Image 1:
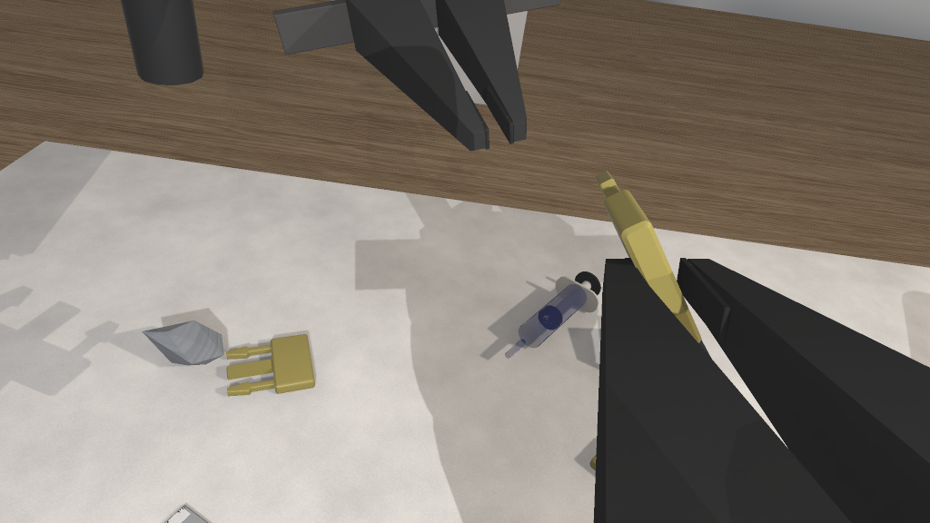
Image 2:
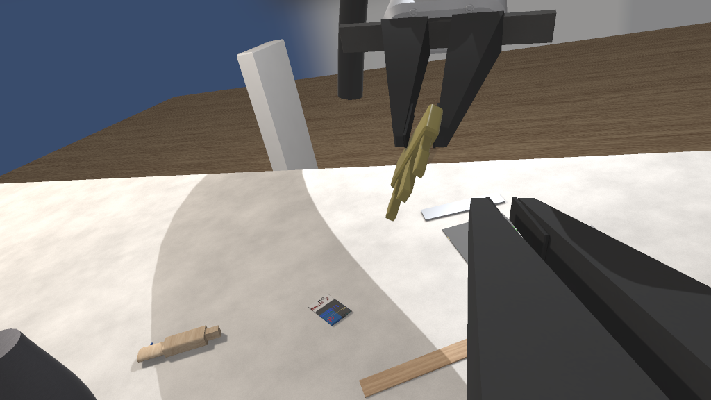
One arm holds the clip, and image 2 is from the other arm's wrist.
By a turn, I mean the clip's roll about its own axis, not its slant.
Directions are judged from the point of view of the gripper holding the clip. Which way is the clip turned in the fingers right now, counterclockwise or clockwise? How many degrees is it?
counterclockwise, 29 deg
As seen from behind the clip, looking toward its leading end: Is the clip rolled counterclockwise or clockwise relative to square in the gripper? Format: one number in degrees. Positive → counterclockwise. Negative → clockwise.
29
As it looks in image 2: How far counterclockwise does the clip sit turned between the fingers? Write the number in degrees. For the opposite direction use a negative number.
-29
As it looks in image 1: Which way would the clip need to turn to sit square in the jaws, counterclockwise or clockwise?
clockwise
